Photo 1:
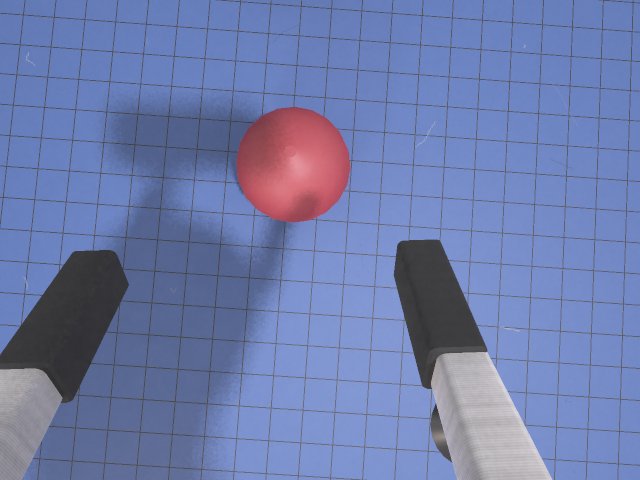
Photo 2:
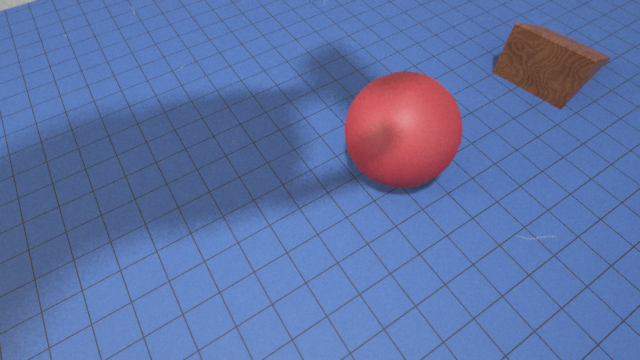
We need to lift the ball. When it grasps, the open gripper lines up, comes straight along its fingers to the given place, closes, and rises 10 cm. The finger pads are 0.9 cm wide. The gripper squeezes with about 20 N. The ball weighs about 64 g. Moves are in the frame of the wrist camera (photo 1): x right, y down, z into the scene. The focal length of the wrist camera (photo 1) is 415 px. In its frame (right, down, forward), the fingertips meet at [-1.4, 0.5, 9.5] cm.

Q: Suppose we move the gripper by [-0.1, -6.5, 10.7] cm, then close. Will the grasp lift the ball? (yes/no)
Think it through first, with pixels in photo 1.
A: Open fingertips: [226, 119] and [353, 115]
Their height above the table: 4.5 cm
Way in: clear.
The fingers overlap it by 2.1 cm from their tips.
They meet a corner or a slope.
That's too steep for friction to hold.
Answer: no

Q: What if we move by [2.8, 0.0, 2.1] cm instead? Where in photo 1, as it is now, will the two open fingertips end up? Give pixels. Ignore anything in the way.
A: [260, 263] and [482, 255]

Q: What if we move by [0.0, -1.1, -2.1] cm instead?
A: [66, 214] and [416, 203]

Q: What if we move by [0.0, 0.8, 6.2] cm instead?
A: [201, 279] and [365, 273]
